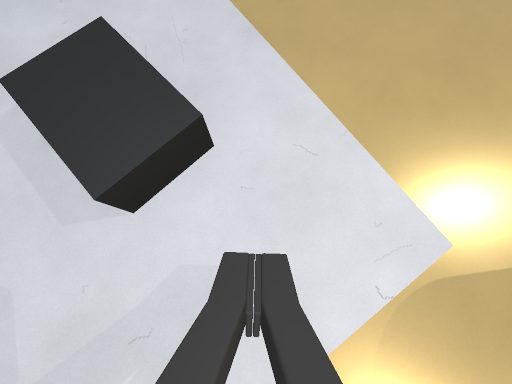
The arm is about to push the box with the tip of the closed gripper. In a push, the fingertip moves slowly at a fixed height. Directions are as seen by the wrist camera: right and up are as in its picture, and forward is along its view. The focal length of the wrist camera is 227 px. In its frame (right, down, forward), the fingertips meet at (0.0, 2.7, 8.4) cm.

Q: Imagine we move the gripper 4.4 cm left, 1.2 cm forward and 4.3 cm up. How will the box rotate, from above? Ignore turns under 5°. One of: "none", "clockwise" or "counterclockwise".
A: none
